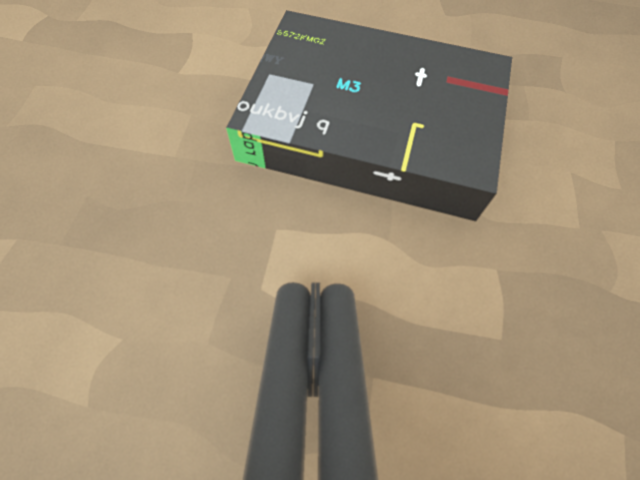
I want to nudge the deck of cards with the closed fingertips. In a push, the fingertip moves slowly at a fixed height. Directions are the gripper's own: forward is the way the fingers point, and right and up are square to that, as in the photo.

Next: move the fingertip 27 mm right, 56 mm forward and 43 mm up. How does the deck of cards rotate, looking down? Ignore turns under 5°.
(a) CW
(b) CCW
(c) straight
b
